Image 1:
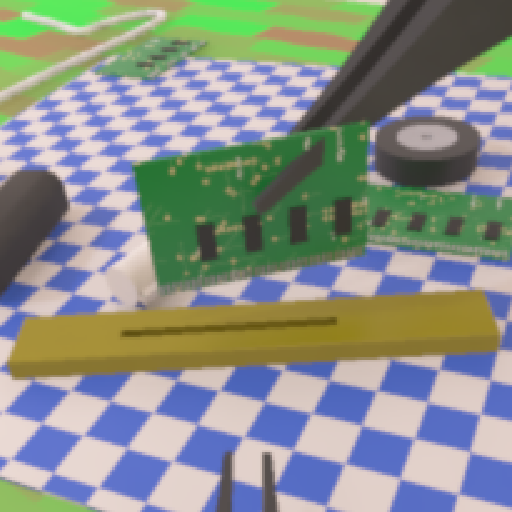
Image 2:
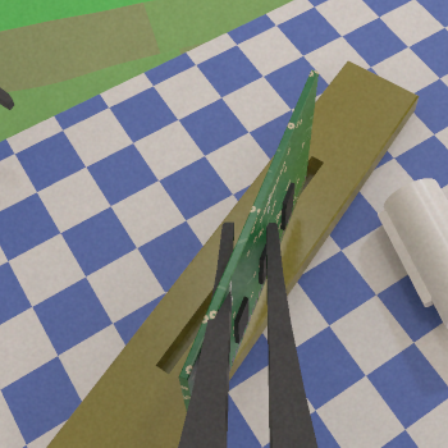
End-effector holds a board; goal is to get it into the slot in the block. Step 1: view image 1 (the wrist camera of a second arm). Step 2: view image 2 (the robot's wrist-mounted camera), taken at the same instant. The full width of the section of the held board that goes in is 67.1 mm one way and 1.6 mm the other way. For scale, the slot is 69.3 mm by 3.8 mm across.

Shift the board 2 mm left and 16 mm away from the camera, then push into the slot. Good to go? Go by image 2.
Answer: Not yet. Twist the board 13.1° clockwise, as seen from its back end. Then make that move, and slide it straight in.

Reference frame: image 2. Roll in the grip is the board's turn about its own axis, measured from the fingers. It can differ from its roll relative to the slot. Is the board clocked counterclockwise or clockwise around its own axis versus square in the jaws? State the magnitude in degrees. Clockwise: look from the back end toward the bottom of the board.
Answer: Clockwise, 20.4°
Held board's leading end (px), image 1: (264, 274)
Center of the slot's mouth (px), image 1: (227, 327)
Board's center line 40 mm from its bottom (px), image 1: (253, 154)
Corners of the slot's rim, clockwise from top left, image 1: (121, 330), (336, 317), (337, 324), (119, 337)
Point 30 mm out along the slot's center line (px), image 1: (216, 246)
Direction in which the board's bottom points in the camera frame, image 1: [0.09, 0.74, 0.67]
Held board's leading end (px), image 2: (255, 298)
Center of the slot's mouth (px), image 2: (246, 255)
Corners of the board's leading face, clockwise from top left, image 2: (297, 183), (304, 185), (203, 439), (196, 436)
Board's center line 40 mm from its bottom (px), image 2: (257, 214)
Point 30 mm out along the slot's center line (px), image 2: (246, 196)
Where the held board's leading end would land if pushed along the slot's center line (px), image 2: (254, 318)
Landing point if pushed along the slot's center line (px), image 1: (266, 304)

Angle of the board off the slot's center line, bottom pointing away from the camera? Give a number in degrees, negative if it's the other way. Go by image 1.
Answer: 0.0

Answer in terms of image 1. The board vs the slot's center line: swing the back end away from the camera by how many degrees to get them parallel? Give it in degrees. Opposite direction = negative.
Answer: 0.0

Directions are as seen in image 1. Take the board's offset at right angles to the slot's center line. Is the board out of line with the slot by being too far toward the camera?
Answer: No
